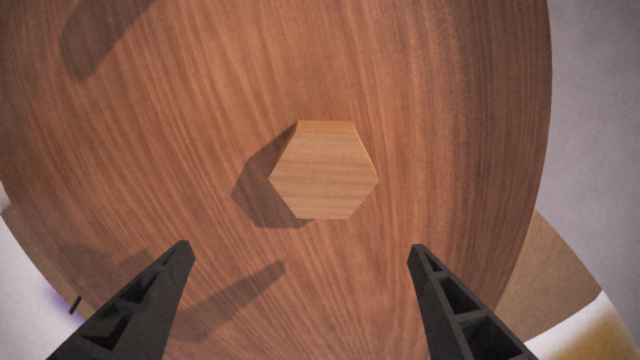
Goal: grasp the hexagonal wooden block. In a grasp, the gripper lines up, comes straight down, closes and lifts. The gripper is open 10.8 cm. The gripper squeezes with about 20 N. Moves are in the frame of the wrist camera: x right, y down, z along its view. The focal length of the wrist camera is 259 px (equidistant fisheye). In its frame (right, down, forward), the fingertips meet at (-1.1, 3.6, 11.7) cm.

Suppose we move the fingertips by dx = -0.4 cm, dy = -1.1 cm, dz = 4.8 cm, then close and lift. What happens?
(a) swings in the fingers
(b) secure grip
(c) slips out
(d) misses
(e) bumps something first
d

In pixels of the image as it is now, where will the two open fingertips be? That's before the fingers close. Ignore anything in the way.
(218, 216) and (380, 218)

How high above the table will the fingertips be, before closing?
0.6 cm

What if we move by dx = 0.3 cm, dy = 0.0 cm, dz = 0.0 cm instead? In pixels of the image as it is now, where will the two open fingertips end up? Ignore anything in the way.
(197, 250) and (414, 253)

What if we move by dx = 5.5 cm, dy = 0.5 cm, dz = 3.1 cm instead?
(304, 248) and (468, 241)

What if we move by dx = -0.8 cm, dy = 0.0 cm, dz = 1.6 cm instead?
(193, 241) and (386, 246)

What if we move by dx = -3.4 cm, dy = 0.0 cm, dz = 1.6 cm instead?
(156, 238) and (337, 248)
